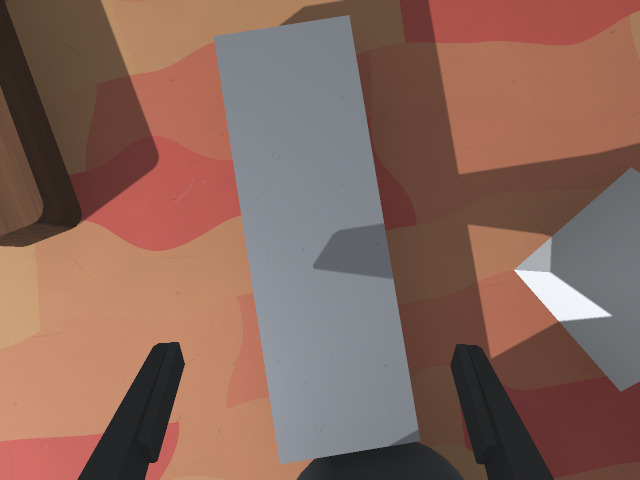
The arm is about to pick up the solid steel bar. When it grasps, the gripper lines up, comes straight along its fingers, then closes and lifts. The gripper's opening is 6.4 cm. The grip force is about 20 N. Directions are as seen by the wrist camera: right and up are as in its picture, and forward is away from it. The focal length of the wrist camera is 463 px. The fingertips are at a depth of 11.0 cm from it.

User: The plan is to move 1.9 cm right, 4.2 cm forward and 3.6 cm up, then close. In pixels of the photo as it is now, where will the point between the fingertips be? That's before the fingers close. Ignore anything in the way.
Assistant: (376, 211)

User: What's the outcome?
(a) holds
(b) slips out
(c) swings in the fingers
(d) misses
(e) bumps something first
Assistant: e

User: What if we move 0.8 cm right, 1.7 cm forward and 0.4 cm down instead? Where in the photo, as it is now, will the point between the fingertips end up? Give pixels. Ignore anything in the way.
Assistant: (345, 353)

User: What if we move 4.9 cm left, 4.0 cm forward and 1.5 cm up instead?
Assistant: (167, 277)
